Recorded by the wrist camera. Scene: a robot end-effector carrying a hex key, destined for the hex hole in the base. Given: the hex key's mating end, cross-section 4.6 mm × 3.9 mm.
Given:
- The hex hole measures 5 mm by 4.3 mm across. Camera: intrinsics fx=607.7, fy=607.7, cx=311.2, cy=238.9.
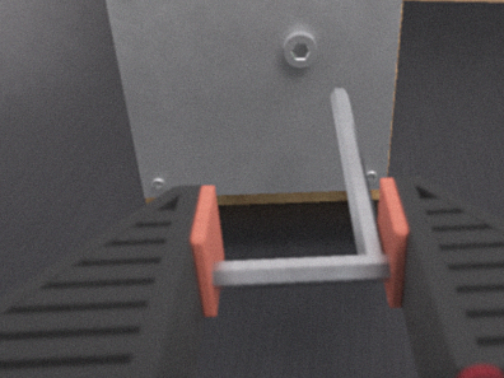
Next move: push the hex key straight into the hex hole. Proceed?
No. Swing the hex key's back end 2° away from the viewer, pivoting on its tip. Shift the hex key 8 mm to the left and 5 mm toward the viewer. Then slide it straight in.

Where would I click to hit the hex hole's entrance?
(300, 51)

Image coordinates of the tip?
(338, 95)

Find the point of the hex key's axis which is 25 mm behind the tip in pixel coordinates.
(347, 137)

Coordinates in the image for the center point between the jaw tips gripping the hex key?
(299, 218)

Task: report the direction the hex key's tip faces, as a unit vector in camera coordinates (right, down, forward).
[-0.04, -0.57, 0.82]

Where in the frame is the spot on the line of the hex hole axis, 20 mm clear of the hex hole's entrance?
(304, 79)

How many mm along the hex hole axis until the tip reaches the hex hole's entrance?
23 mm

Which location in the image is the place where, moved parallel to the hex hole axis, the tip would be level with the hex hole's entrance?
(330, 63)

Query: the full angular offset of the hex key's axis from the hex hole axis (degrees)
3
